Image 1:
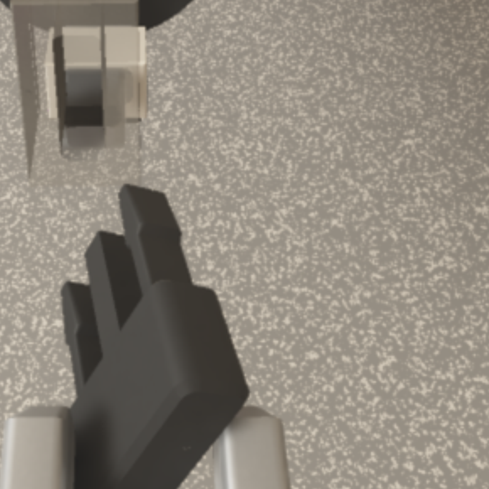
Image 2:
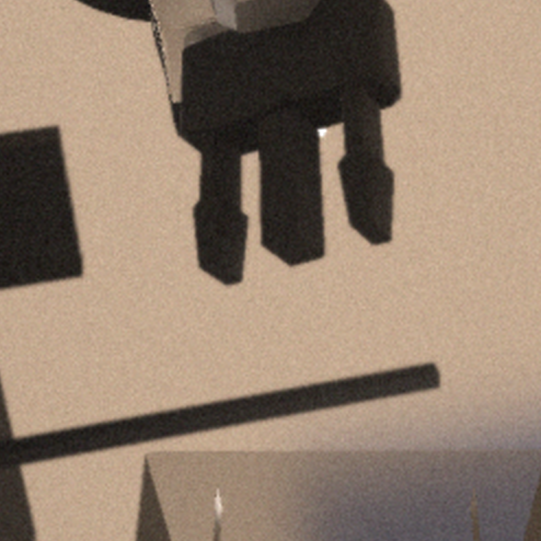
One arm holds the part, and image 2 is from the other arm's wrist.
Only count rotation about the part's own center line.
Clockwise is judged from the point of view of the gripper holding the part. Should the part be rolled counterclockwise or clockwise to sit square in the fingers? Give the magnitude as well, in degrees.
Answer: 27° counterclockwise
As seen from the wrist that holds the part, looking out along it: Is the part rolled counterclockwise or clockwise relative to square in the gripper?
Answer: Clockwise
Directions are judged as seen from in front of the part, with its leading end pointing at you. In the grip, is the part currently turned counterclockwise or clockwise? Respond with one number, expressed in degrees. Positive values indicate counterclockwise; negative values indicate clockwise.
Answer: +27
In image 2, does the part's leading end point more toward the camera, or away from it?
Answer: Toward
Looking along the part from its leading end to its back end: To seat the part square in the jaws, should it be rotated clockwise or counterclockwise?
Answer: Clockwise
